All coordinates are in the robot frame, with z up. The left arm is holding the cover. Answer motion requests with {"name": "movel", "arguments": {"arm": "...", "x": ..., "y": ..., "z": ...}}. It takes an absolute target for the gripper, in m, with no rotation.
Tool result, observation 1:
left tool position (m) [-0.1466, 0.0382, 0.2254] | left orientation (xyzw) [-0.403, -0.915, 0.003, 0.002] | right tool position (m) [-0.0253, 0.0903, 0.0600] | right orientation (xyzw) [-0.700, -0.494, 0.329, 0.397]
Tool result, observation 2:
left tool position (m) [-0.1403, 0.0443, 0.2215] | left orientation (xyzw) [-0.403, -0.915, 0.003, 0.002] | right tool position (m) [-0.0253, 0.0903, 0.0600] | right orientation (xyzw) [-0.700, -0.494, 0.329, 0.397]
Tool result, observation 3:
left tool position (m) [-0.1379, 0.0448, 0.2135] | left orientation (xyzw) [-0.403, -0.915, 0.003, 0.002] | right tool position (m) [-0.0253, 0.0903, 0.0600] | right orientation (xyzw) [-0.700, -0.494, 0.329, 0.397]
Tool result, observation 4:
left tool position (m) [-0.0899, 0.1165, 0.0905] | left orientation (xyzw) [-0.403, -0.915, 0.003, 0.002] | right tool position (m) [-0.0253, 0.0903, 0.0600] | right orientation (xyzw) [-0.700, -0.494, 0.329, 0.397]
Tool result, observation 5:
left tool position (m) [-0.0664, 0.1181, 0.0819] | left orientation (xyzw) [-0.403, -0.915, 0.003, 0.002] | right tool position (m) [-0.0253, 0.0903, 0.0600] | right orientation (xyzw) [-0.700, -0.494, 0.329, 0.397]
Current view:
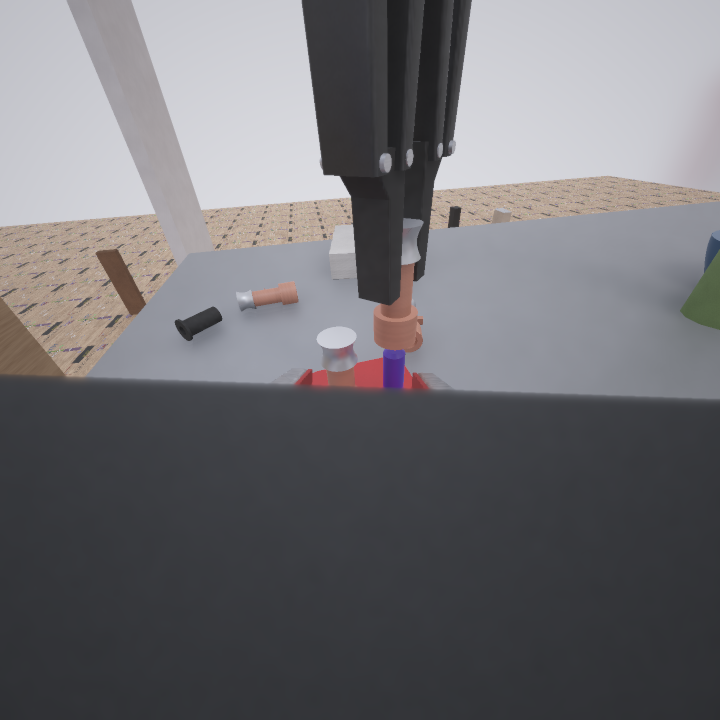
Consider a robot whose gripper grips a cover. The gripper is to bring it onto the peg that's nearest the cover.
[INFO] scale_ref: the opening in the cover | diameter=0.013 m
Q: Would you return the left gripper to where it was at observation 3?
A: {"name": "movel", "arguments": {"arm": "left", "x": -0.1379, "y": 0.0448, "z": 0.2135}}
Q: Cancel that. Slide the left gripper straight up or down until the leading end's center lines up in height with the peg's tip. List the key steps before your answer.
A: Now at [-0.0664, 0.1181, 0.0819]
Move by [0.0000, 0.0000, -0.0086]
x: -0.0664 + 0.0000 = -0.0664
y: 0.1181 + 0.0000 = 0.1181
z: 0.0819 - 0.0086 = 0.0733
=> {"name": "movel", "arguments": {"arm": "left", "x": -0.0664, "y": 0.1181, "z": 0.0733}}
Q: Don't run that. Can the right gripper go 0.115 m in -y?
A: {"name": "movel", "arguments": {"arm": "right", "x": -0.0253, "y": -0.0247, "z": 0.0600}}
